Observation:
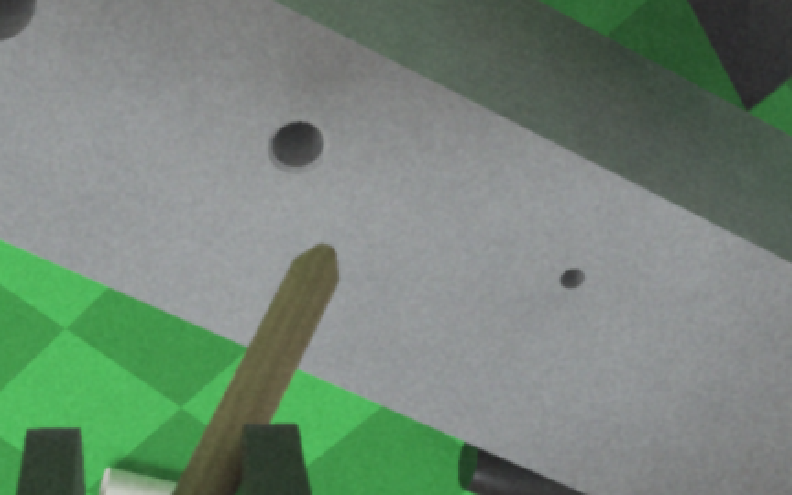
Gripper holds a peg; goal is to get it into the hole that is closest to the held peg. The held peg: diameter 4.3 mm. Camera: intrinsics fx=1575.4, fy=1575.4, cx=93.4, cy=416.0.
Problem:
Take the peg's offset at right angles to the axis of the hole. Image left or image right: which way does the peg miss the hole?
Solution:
Image right
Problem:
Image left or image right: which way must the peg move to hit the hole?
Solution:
Image left
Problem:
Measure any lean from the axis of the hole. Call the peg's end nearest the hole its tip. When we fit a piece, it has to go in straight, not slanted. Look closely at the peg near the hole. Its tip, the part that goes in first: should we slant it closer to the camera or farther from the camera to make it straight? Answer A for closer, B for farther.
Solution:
B
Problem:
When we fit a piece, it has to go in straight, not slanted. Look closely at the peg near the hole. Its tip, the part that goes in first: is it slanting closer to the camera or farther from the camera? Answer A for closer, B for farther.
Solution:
A
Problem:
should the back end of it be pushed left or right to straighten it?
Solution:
right
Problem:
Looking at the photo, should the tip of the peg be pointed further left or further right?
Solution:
It should be pointed further left.
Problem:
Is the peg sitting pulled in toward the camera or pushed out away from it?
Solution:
Pulled in toward the camera, 4.9 mm.
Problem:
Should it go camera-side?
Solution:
No.
